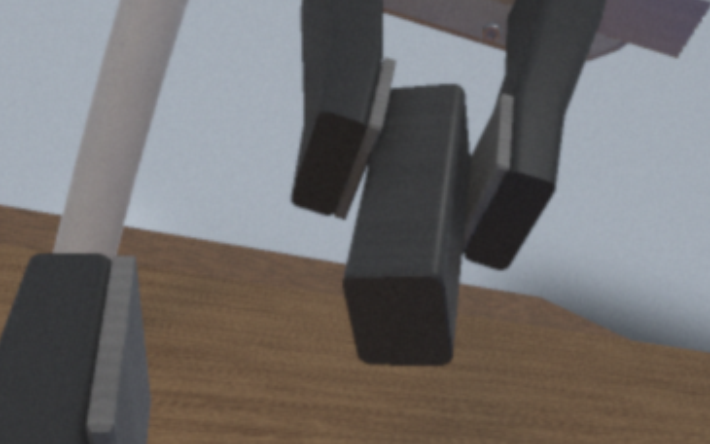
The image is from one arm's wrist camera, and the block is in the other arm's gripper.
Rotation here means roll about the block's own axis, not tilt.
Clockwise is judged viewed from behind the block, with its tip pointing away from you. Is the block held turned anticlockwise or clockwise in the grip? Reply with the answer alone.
Clockwise
